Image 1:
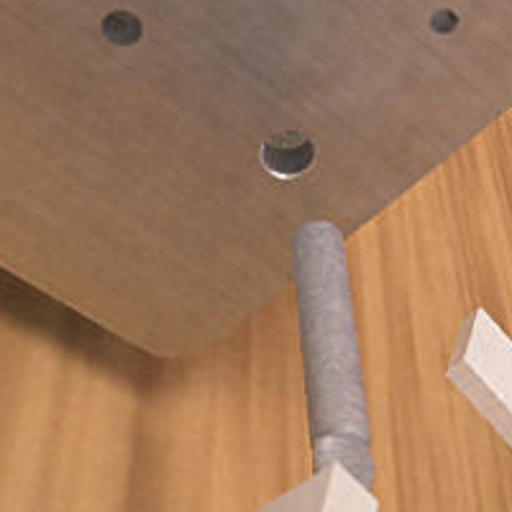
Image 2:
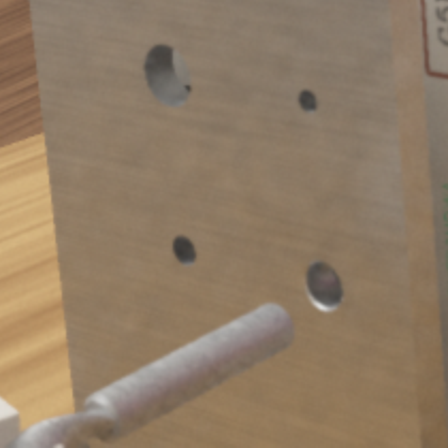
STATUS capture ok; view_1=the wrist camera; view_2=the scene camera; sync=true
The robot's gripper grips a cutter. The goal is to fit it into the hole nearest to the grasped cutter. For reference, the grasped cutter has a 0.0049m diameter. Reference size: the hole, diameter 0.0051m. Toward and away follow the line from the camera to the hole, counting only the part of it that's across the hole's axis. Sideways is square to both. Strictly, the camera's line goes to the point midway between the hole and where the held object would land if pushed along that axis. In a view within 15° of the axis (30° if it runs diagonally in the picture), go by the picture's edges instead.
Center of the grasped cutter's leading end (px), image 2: [279, 324]
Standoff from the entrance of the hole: 10 mm
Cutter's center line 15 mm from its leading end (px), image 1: [329, 351]
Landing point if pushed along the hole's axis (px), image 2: [344, 290]
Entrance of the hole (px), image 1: [288, 155]
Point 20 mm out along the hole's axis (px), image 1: [298, 292]
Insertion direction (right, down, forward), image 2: [0.64, -0.22, 0.74]

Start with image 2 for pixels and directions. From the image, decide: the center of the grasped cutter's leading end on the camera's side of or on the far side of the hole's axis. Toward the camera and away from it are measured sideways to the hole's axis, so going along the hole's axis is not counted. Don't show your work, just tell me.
Camera's side
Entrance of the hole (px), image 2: [322, 285]
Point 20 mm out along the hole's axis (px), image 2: [193, 353]
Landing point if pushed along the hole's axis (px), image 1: [309, 171]
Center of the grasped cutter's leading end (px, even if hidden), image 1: [316, 237]
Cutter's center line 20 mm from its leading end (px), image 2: [142, 397]
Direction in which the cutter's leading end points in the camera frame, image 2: [0.63, -0.21, 0.75]

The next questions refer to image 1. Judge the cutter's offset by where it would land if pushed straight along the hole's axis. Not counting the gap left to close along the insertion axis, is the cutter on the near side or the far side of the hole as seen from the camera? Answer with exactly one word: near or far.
far

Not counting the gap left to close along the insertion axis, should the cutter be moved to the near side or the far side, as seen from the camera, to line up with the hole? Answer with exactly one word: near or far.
near
